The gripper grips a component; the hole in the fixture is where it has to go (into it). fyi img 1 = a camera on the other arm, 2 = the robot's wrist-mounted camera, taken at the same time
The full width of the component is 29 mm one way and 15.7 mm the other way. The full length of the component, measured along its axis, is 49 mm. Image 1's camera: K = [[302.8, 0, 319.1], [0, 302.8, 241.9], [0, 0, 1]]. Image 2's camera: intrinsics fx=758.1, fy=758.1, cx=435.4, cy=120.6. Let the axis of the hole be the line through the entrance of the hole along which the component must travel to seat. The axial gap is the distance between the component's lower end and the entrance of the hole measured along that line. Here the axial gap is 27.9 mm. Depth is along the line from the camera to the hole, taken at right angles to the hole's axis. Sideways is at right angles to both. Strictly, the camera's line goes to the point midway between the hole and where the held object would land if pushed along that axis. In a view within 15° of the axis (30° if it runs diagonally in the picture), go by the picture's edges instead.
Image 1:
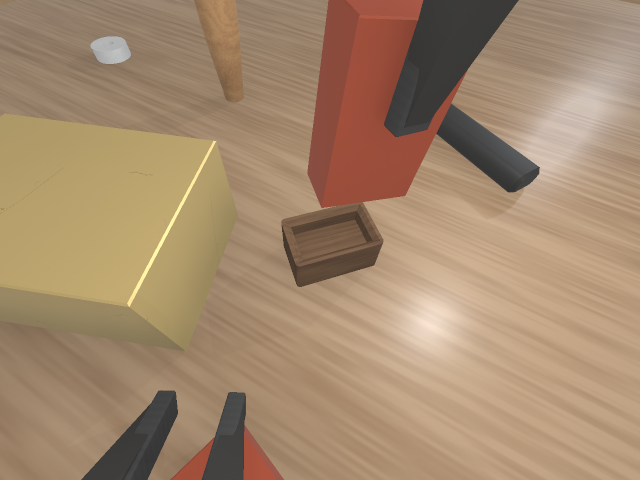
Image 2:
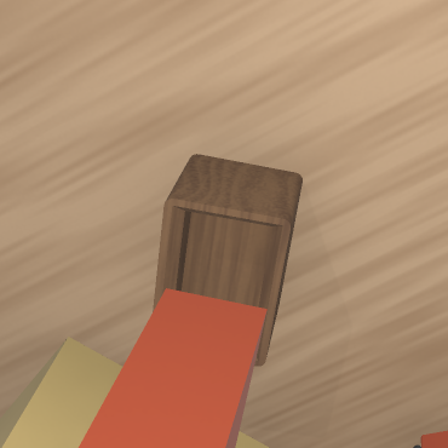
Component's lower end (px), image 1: [355, 185]
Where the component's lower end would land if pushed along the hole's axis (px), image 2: [237, 269]
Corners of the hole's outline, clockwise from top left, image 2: [182, 216], [270, 232], [249, 352], [167, 339]
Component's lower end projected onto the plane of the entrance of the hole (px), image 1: [346, 234]

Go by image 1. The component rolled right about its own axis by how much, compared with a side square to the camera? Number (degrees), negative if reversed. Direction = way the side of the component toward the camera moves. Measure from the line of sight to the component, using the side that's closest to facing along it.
33

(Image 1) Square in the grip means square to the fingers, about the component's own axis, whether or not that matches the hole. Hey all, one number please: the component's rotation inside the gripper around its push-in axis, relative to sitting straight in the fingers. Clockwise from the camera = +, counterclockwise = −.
11°

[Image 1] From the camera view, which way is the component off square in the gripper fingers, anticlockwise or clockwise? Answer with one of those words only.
clockwise

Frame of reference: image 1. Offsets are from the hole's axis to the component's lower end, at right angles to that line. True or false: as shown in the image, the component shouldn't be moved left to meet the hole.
False

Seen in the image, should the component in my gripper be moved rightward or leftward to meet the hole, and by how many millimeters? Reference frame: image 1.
Leftward, 6 mm

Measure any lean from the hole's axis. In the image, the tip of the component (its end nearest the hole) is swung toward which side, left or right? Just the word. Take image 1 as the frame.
left

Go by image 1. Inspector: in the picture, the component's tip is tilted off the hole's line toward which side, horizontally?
Left
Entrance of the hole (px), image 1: [331, 231]
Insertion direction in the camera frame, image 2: [-0.03, -0.42, 0.91]
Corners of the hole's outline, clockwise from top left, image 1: [290, 224], [357, 207], [373, 238], [302, 257]
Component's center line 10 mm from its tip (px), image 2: [185, 416]
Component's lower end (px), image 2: [202, 373]

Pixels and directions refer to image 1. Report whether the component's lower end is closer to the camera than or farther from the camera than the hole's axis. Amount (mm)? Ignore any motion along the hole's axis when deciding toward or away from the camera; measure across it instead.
0 mm

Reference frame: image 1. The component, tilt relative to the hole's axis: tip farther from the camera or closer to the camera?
Closer

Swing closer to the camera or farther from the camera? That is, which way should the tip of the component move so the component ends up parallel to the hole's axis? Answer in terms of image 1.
Farther
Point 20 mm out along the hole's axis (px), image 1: [335, 197]
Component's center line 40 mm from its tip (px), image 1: [395, 53]
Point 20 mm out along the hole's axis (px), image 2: [191, 359]
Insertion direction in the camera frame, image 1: [-0.04, 0.55, 0.83]
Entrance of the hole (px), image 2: [217, 287]

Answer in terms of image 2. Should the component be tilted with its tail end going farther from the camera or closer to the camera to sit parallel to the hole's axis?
Farther

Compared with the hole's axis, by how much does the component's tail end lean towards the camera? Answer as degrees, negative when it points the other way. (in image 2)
5
